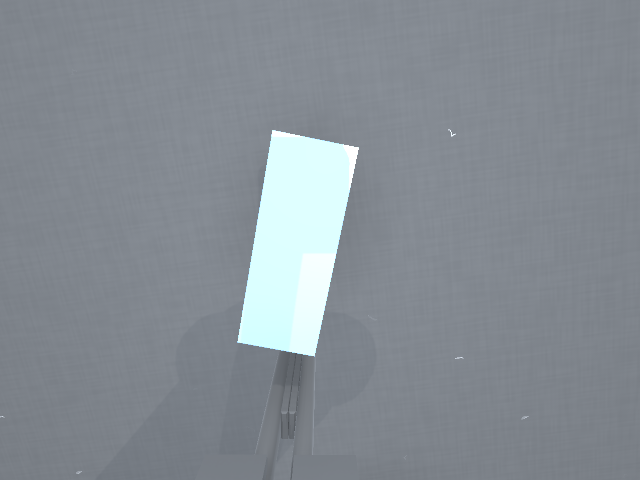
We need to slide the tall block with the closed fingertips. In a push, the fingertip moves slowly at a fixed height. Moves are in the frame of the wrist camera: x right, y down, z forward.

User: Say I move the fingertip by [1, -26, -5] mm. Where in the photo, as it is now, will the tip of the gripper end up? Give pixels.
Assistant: [297, 299]

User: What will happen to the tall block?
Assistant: It slides along with almost no turn.
